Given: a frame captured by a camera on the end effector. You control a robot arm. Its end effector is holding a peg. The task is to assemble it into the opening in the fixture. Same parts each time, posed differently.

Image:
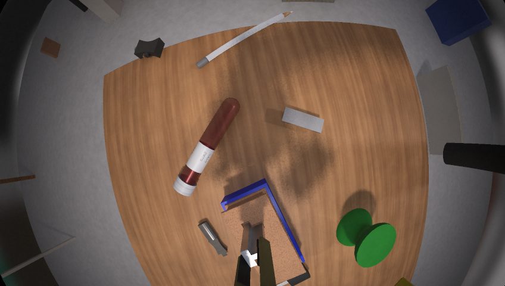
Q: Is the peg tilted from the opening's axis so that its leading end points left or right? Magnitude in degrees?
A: 0°

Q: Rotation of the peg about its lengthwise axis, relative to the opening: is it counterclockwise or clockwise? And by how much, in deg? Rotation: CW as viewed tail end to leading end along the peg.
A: 0°
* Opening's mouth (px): (254, 228)

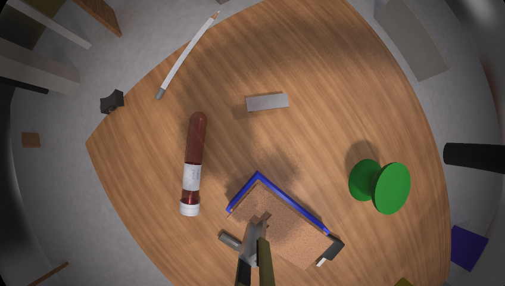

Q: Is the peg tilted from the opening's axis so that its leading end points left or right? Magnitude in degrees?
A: 5° right

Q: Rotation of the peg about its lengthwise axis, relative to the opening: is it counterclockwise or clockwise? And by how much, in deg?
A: 5° clockwise
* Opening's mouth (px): (262, 219)

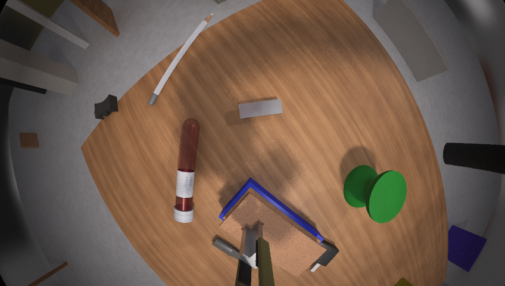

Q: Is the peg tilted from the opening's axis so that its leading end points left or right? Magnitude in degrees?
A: 0°

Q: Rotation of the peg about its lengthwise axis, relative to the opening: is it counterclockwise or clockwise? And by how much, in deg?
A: 0°
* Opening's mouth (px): (254, 228)

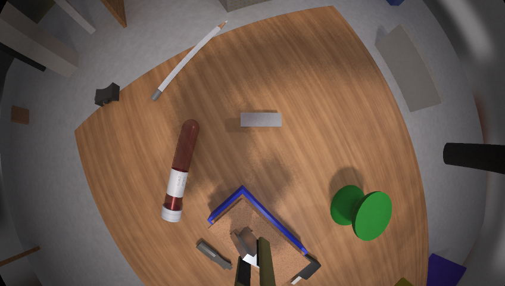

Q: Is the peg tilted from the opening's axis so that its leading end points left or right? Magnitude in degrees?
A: 14° left

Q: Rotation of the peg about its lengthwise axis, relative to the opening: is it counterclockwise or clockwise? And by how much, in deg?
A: 7° counterclockwise
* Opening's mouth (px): (243, 234)

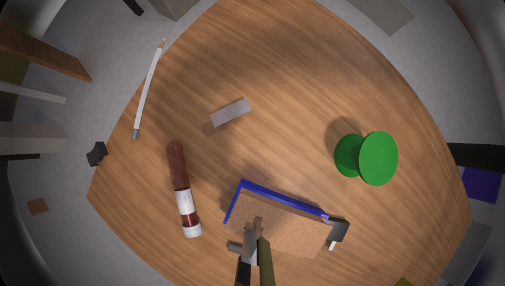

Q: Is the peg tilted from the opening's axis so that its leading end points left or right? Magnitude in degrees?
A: 0°

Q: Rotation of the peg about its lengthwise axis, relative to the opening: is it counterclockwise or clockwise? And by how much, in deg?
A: 0°
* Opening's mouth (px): (255, 224)

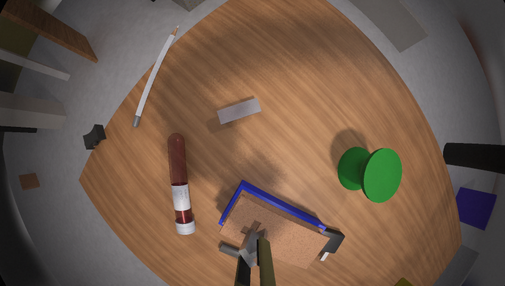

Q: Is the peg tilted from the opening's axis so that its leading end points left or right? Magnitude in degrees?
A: 6° right

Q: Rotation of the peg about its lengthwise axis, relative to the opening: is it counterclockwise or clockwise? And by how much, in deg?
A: 29° clockwise
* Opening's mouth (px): (253, 229)
